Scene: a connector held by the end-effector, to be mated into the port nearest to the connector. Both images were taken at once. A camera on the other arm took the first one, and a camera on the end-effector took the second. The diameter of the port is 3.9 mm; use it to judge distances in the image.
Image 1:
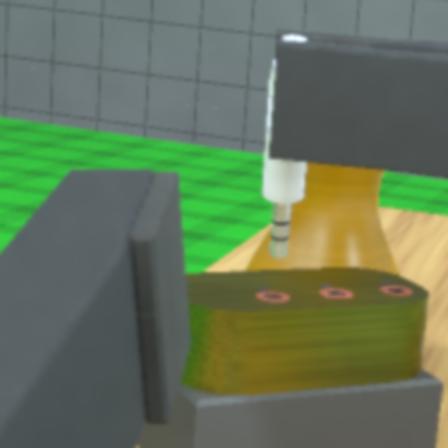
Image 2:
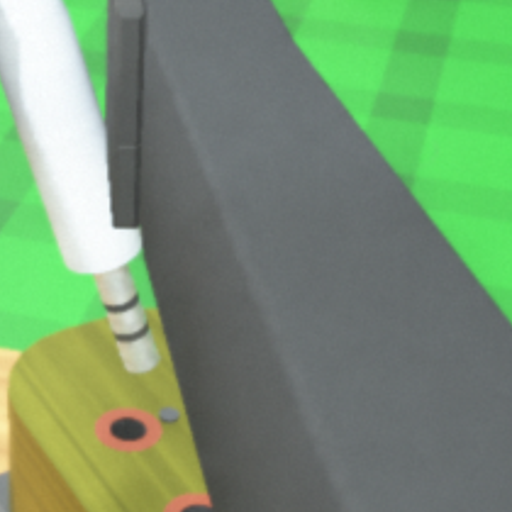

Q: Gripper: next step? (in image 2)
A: Tilt the connector's back end 17° right, pivoting on its leading end. Shift the connector 1.3 mm left. Then guide it straight in.
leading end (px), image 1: (278, 255)
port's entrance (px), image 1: (273, 296)
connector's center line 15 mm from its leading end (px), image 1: (283, 189)
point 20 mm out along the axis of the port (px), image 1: (281, 198)
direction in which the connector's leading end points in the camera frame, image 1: [-0.10, 0.84, 0.53]
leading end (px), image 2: (143, 365)
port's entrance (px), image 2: (128, 429)
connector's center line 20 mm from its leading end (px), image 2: (85, 196)
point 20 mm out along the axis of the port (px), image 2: (133, 261)
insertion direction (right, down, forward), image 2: [0.00, 0.90, 0.44]
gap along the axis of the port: 8.2 mm
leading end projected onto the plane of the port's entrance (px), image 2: (141, 431)
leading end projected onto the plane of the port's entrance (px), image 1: (274, 295)
